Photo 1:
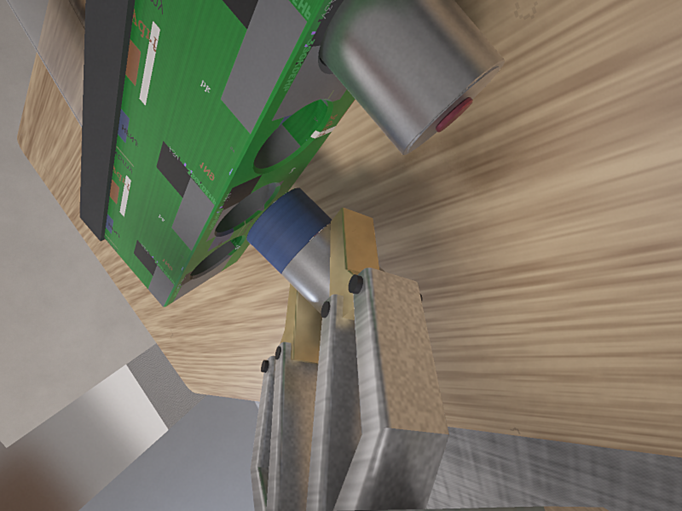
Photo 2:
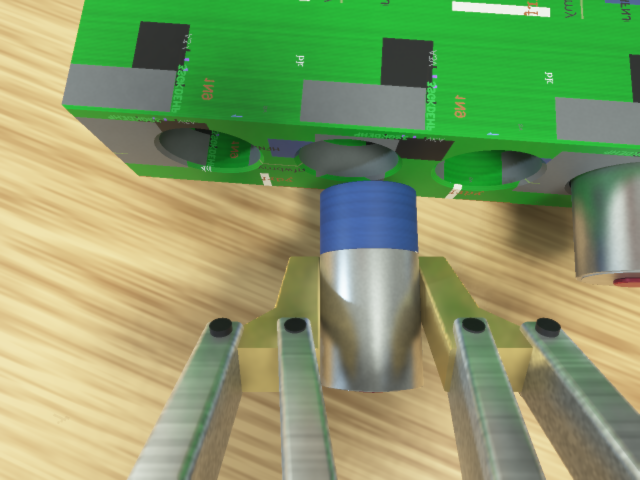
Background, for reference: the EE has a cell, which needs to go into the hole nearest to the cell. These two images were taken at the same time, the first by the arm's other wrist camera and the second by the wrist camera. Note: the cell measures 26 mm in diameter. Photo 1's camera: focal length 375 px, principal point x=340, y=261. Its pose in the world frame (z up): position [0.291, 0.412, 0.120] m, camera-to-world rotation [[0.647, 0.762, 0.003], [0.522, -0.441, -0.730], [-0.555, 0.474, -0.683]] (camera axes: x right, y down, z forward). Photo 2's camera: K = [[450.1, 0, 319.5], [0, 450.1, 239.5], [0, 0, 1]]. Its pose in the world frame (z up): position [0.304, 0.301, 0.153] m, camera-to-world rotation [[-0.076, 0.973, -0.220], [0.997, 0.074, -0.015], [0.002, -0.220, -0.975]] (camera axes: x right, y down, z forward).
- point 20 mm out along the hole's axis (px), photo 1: x=284, y=253
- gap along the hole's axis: 7.5 mm
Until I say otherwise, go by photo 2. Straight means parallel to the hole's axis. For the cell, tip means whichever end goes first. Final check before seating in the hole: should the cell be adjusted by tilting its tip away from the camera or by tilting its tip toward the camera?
It should be adjusted by tilting its tip 3° away from the camera.
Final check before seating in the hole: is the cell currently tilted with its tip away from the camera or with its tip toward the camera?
It is tilted with its tip 3° toward the camera.
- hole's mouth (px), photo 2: x=347, y=162
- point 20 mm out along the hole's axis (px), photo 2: x=343, y=234
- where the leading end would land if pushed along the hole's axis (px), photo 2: x=368, y=168
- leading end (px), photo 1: x=273, y=214
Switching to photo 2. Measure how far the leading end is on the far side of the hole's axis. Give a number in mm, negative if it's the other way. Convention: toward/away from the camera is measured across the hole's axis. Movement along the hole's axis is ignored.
3.1
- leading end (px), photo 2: x=367, y=194
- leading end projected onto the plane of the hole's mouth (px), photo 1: x=259, y=198
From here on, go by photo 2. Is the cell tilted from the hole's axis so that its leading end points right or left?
left
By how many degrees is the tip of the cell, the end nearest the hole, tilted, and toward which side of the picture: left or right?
4° to the left
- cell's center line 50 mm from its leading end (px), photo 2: x=371, y=384
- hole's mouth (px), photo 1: x=248, y=210
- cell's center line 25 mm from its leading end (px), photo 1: x=324, y=264
